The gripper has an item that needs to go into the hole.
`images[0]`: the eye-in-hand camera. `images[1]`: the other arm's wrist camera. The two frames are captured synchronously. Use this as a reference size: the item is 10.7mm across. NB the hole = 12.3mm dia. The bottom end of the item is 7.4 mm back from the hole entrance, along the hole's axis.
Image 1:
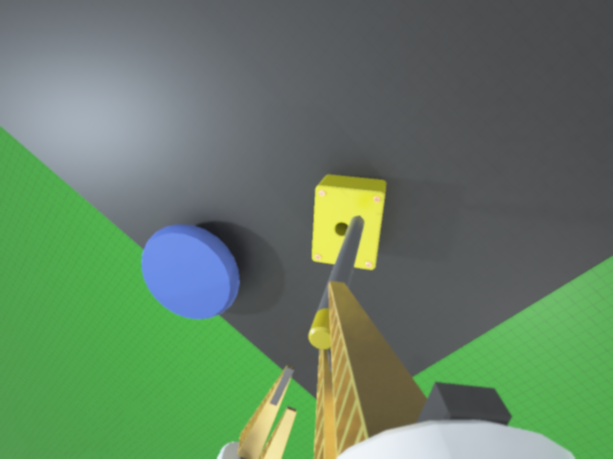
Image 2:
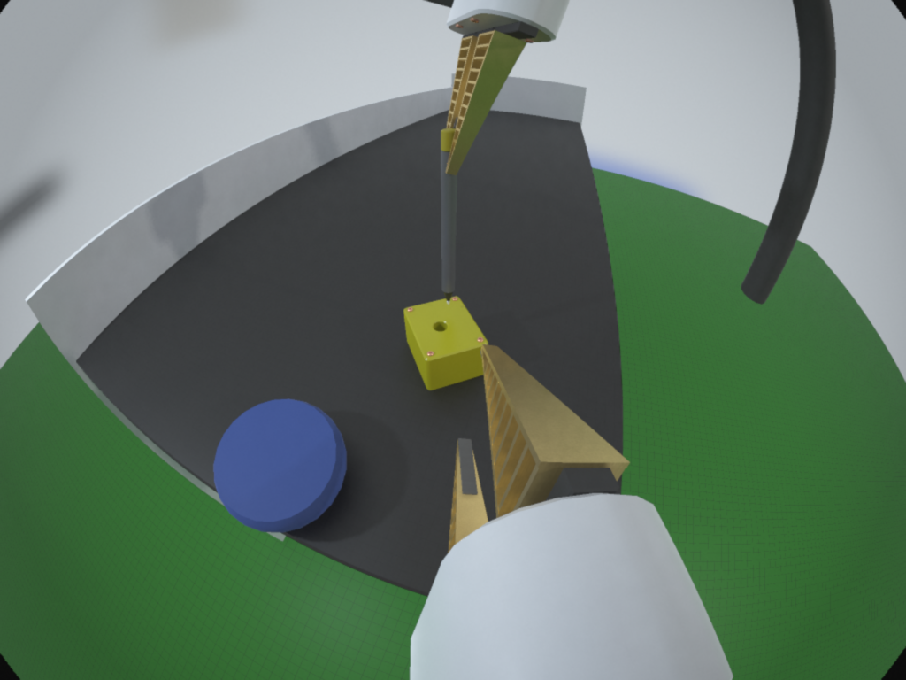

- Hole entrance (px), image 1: (341, 229)

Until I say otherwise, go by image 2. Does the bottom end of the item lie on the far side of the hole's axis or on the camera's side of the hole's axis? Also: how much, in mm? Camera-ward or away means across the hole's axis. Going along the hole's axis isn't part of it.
Far side, 20 mm
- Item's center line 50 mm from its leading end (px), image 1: (351, 241)
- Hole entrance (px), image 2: (440, 325)
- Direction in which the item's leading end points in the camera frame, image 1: [0.24, -0.37, 0.90]
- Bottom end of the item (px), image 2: (448, 303)
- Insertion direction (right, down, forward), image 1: [0.24, -0.37, 0.90]
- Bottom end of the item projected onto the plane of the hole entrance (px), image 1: (360, 212)
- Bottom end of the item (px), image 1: (359, 215)
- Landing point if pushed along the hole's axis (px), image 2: (448, 310)
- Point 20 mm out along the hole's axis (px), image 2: (440, 307)
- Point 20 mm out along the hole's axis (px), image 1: (338, 239)
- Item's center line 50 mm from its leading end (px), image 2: (448, 254)

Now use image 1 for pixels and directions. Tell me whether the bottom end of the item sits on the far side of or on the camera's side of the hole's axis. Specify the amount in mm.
Camera's side, 19 mm
